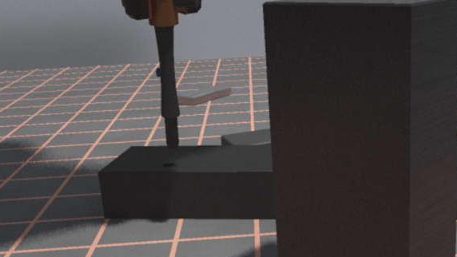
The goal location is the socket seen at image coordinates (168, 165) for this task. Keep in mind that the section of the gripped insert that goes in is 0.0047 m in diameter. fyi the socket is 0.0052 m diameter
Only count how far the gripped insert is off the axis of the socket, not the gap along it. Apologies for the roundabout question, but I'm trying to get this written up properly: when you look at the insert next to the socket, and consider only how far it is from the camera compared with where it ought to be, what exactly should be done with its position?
Move it farther from the camera

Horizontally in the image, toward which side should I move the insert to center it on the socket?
The left.

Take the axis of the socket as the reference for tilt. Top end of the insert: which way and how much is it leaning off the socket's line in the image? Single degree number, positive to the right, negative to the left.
1.9°

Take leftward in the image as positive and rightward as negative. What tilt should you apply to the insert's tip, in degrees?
-1.9°

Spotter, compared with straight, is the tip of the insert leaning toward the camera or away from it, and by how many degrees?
Away from the camera, 6.1°

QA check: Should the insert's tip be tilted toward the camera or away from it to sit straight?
The tip should be tilted 6.1° toward the camera.
